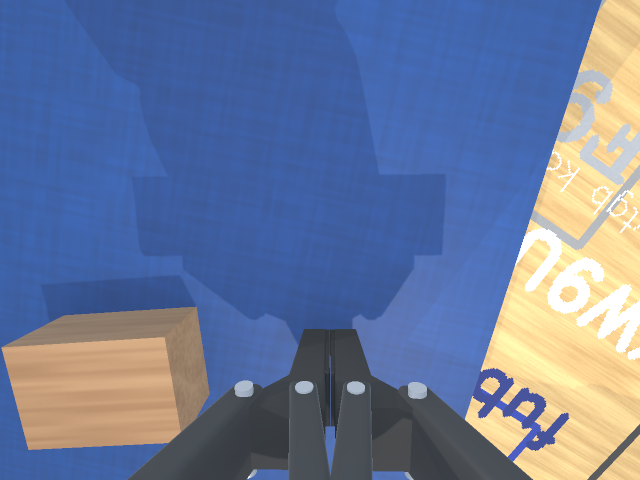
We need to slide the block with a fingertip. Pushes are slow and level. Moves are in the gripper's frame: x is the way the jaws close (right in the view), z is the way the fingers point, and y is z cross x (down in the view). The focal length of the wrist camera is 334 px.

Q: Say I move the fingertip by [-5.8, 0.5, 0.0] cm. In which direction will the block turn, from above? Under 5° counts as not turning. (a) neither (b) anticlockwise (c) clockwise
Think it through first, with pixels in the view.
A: The push goes from [329, 351] to [175, 361].
In the view, it goes mostly left.
The center of mass is at [118, 373]. Projected to the push's height, it's at [127, 364].
The push's line passes through the center of mass.
Pushing left, through the center of mass, slides it with almost no turn.
Answer: a
